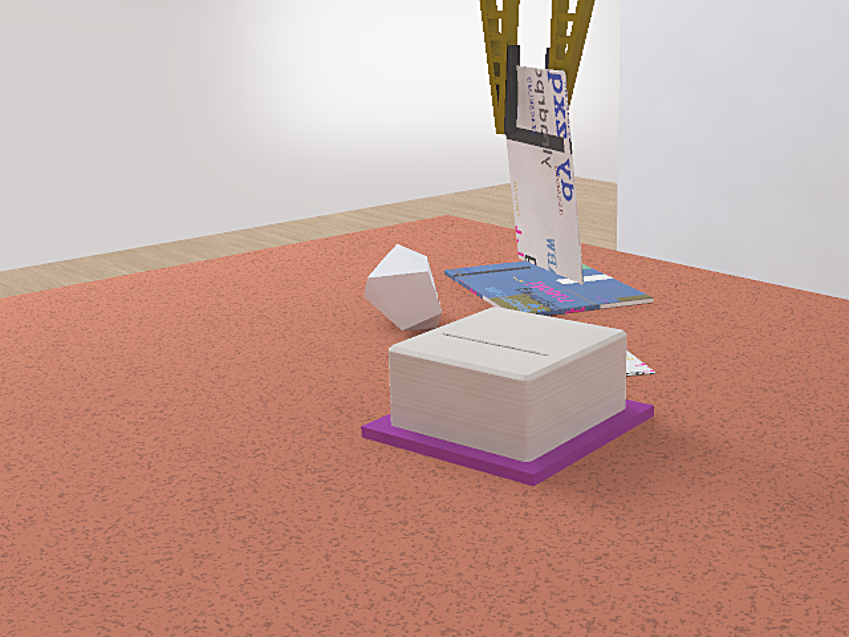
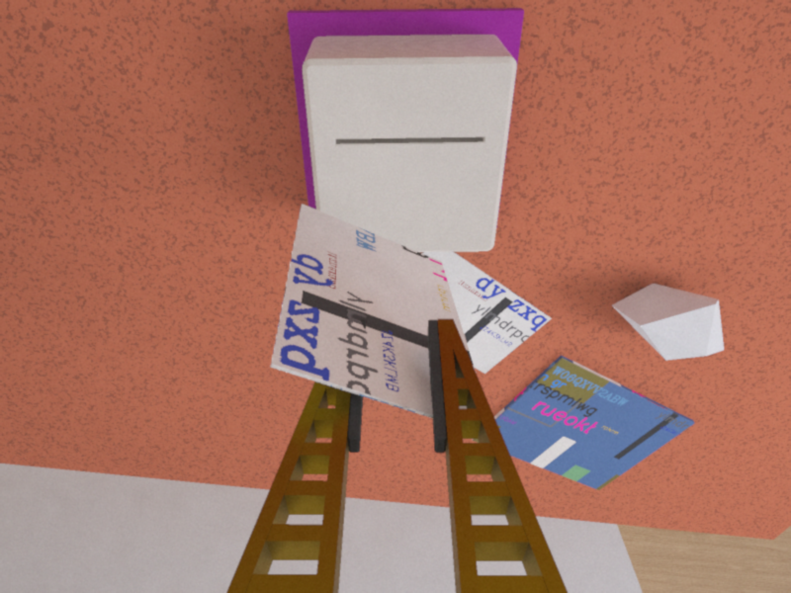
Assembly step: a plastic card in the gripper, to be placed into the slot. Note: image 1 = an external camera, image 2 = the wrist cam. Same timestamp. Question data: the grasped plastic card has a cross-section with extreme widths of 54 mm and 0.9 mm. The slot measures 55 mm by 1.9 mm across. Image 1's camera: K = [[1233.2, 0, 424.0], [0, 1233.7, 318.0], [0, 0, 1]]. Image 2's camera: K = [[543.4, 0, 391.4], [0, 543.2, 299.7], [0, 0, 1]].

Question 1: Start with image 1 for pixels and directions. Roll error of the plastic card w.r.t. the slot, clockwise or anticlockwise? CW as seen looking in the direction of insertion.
clockwise
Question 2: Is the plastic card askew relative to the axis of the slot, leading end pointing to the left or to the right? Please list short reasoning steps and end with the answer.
Leading end at [549, 270]
50 mm back along its center line: [538, 155]
If it were straight, that would be at [549, 153]
The difference has a component of 11.5 px to the left
At about 2.43 px/mm, that's 11.5 / 2.43 = 4.7 mm
Its tail end leans asin(4.7 / 50) = 5° that way, so its leading end points to the right
Answer: right
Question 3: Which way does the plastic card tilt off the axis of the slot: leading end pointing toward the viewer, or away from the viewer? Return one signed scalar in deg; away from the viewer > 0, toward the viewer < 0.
3
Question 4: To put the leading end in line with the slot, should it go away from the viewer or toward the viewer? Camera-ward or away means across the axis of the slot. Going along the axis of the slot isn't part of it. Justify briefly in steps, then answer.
Image 1: leading end at [549, 270], slot at [493, 343]
Image 2: leading end at [374, 234], slot at [409, 140]
Let g be the gap along the axis, d the offset away from image 1's camera, and s the offset to the right in image 1
s ≈ 24.0 mm
In image 1 it looks 30.8 mm out along the axis: 0.95 g + 0.3 d - 0.01 s = 30.8
In image 2 it looks 29.6 mm out along the axis: 0.37 g + 0.83 d + 0.43 s = 29.6
Solving: g = 29.5 mm, d = 10.1 mm
Answer: toward
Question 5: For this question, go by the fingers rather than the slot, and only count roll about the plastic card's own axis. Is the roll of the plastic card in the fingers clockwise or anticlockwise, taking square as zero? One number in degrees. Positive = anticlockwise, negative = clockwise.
-26
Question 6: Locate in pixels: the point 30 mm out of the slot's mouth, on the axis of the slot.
[492, 275]
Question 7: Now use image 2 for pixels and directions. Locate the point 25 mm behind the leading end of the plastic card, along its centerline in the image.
[377, 268]
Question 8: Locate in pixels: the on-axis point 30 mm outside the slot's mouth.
[414, 175]
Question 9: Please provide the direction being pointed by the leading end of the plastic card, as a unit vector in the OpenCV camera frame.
[-0.07, -0.53, 0.85]
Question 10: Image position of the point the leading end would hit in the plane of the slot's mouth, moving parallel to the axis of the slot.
[374, 196]
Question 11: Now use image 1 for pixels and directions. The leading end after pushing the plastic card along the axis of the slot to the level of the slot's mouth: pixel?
[549, 336]
